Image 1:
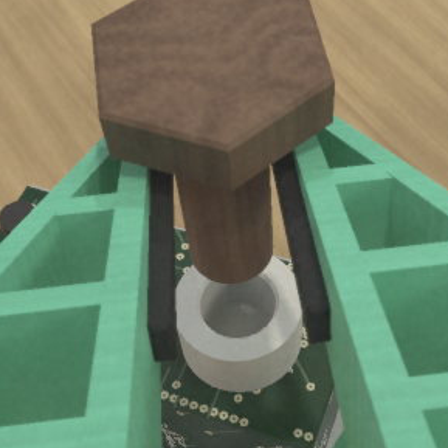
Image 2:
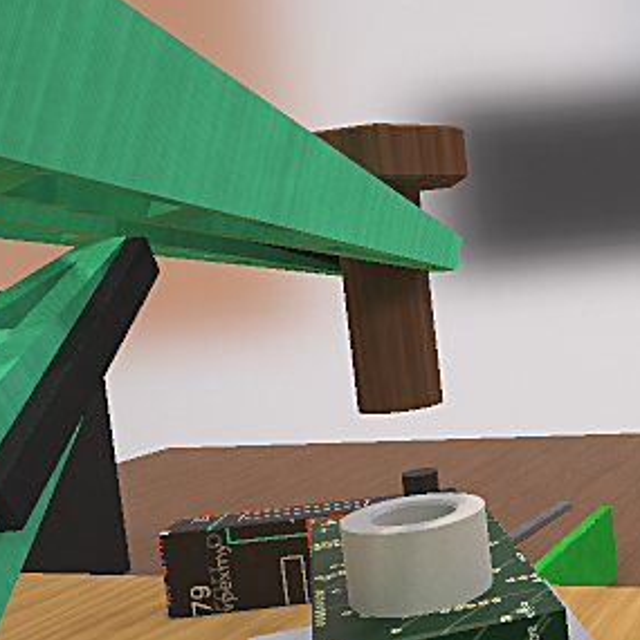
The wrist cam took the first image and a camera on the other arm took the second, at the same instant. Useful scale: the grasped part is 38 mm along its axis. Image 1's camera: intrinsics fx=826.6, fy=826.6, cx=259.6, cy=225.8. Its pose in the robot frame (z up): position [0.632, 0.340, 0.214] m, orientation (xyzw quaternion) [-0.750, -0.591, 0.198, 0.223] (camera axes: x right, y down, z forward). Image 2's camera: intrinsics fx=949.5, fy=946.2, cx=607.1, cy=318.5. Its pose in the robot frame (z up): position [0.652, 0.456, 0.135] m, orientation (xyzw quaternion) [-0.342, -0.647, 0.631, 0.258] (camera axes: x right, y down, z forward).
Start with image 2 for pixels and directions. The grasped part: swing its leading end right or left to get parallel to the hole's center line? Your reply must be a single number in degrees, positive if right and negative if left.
0

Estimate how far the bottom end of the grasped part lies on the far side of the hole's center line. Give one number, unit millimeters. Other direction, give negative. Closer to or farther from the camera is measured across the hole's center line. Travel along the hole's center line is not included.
0.0

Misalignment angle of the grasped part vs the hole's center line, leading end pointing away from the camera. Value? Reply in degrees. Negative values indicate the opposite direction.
0
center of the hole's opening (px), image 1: (237, 301)
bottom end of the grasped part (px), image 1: (231, 248)
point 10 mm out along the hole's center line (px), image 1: (233, 268)
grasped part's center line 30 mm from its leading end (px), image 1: (214, 101)
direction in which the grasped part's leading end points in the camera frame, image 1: [0.03, 0.57, 0.82]
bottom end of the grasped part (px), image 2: (401, 406)
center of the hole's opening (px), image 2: (413, 512)
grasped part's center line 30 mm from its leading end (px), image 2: (376, 194)
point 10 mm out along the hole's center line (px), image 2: (405, 443)
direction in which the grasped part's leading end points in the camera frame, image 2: [0.10, 0.99, 0.07]
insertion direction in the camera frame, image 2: [0.10, 0.99, 0.07]
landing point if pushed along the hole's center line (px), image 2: (413, 512)
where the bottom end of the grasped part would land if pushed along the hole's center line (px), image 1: (237, 301)
